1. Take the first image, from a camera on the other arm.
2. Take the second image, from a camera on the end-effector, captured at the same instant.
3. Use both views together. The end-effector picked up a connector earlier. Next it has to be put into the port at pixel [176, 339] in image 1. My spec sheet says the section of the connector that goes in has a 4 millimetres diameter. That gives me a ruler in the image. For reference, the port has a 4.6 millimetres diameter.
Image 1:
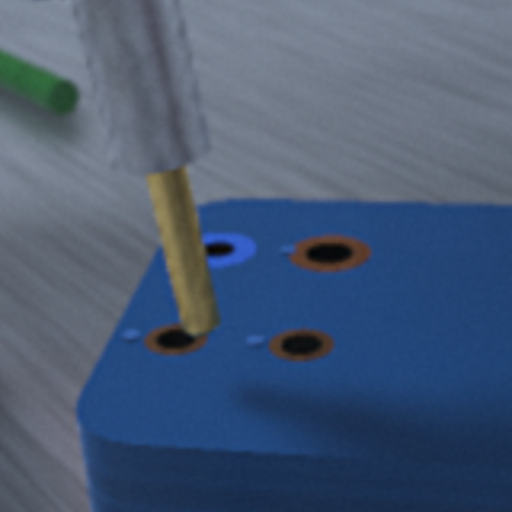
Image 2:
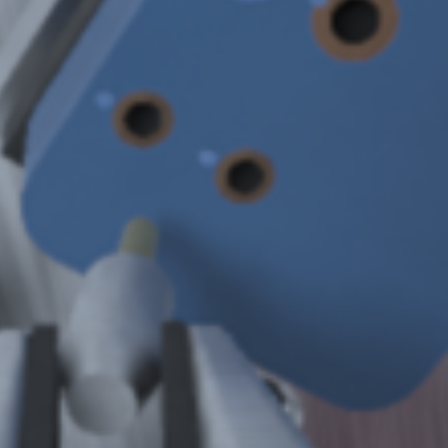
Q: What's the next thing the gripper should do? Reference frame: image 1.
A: Swing the connector's back end 8° right and 4° to the near side, pivoting on its tip. Shift the connector 2.9 mm left and 10.6 mm to the far side. Then push it straight in.
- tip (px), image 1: (203, 329)
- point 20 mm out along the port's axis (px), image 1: (159, 164)
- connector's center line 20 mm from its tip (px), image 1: (157, 135)
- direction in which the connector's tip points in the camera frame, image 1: [0.20, 0.81, 0.54]
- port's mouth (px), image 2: (143, 119)
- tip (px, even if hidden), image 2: (141, 232)
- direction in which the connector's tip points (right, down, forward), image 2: [0.15, -0.24, 0.96]
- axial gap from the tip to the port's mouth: 6.6 mm
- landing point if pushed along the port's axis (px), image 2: (140, 206)
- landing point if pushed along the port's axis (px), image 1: (207, 386)
